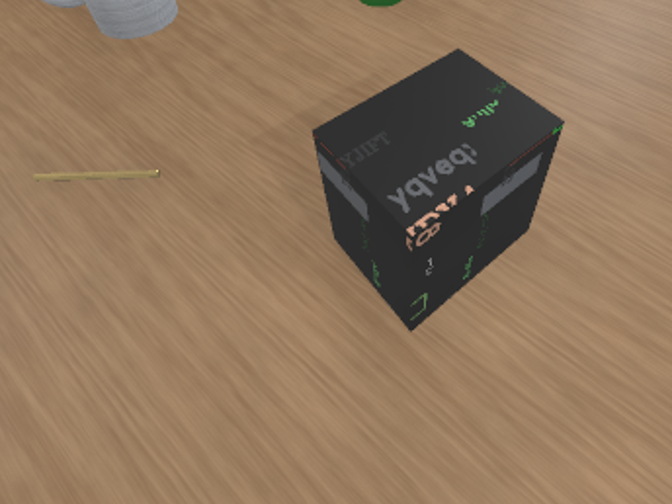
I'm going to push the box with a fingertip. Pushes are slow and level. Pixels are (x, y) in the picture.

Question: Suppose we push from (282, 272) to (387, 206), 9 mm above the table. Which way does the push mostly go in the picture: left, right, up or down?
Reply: right

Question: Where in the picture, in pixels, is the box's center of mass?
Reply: (435, 187)

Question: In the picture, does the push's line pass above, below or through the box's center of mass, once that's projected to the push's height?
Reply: Above it

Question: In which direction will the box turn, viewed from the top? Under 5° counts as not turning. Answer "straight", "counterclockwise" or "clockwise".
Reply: clockwise
